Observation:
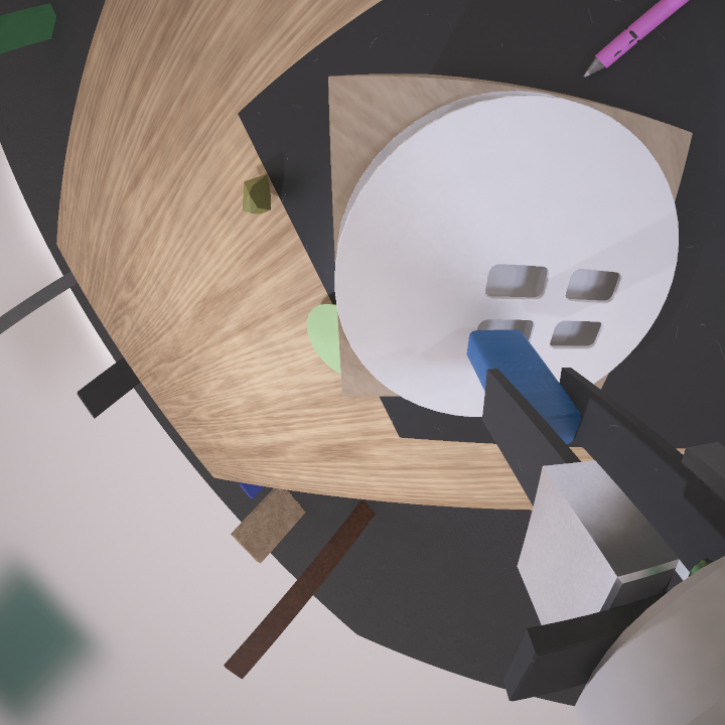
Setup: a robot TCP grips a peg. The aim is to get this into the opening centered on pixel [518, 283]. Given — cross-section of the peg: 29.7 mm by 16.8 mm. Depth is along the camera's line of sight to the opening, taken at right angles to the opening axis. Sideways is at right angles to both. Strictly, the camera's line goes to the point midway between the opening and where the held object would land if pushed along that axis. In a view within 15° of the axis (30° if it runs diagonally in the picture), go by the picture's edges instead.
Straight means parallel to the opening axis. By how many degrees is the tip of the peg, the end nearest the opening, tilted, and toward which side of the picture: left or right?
6.8° to the left

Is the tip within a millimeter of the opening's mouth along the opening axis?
No

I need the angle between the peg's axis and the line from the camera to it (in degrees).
37.1 degrees

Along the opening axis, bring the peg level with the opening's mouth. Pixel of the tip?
[489, 331]

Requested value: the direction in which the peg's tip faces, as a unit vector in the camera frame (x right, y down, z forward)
[-0.07, -0.55, 0.83]

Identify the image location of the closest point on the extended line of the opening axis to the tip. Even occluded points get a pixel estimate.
[524, 293]

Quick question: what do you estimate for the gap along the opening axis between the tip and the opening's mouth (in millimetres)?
9.6 mm

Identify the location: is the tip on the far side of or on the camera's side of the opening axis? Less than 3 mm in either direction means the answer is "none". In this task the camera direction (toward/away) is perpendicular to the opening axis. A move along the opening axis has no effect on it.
Far side

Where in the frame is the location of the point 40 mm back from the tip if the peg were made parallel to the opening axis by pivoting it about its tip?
[515, 398]

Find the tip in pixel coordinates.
[494, 343]

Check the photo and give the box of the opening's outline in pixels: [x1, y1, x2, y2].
[486, 264, 549, 300]

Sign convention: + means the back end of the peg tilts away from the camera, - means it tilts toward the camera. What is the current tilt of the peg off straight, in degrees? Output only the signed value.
-5.2

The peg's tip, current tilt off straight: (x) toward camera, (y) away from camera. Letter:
y
